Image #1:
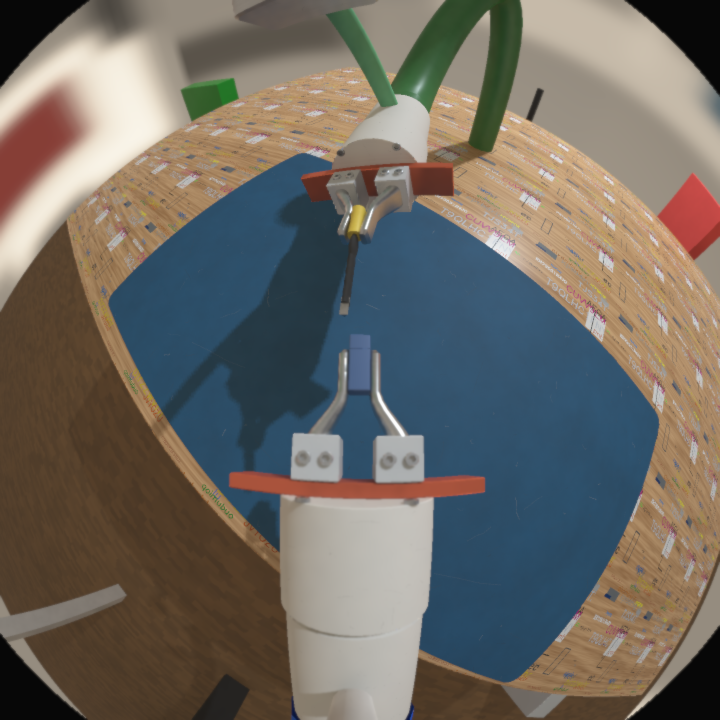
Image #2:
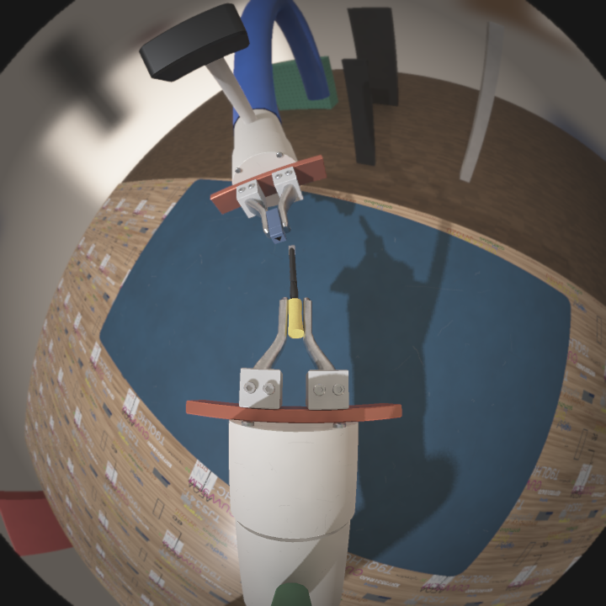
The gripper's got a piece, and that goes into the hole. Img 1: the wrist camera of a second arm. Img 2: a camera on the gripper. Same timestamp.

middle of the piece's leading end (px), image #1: (343, 315)
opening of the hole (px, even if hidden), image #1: (359, 339)
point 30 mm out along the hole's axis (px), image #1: (360, 282)
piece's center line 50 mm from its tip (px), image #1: (356, 224)
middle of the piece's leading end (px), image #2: (291, 246)
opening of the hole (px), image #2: (278, 238)
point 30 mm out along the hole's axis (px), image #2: (286, 277)
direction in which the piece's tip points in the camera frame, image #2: [-0.06, -0.83, 0.55]
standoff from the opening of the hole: 10.9 mm
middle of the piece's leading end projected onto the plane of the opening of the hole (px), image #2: (288, 233)
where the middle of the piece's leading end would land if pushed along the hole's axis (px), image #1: (342, 337)

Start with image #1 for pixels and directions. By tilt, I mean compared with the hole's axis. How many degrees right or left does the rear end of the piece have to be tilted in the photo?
5° left.

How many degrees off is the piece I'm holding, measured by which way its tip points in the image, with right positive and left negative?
-5°

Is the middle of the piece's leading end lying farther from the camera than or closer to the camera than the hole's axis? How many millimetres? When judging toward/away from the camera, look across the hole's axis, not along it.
closer, 1.1 mm

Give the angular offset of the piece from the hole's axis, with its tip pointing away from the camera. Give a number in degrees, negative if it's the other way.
12

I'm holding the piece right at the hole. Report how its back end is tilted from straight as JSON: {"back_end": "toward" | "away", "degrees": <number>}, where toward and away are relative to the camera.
{"back_end": "toward", "degrees": 12}

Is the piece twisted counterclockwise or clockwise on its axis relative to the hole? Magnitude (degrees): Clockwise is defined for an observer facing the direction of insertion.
Hard to tell from this view: somewhere between 20 degrees clockwise and 34 degrees counterclockwise. A closer look or another angle would help.
